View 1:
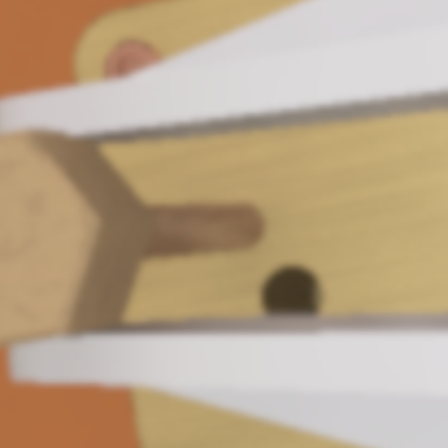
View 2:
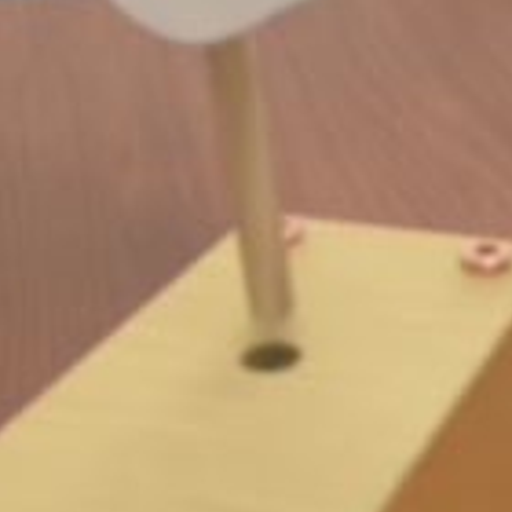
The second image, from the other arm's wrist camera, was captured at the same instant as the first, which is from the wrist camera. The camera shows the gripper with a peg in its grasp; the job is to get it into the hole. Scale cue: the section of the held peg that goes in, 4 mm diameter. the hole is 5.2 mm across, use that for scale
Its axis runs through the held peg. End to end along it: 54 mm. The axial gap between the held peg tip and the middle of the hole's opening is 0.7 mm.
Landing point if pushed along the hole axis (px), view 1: [243, 226]
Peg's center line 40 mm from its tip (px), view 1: [66, 237]
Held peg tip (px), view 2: [272, 310]
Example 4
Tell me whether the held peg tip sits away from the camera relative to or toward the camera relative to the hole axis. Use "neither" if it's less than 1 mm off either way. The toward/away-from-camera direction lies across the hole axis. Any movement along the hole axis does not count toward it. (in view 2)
Away
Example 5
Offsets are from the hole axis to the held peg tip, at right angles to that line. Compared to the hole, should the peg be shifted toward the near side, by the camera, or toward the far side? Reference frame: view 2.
Toward the near side, 7 mm.
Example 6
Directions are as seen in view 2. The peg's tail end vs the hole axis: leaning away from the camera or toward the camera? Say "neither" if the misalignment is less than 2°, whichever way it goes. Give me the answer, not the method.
neither
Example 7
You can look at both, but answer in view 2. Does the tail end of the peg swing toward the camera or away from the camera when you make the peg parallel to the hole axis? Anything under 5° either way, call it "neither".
neither
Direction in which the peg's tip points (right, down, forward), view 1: [0.46, -0.03, 0.89]
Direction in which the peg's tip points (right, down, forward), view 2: [0.11, 0.90, 0.41]
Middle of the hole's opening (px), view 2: [270, 357]
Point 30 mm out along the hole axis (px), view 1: [192, 298]
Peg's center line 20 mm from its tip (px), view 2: [236, 90]
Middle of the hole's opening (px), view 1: [291, 296]
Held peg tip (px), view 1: [241, 226]
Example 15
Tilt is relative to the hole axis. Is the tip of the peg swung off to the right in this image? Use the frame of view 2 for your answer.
Yes.
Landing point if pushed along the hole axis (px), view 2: [273, 317]
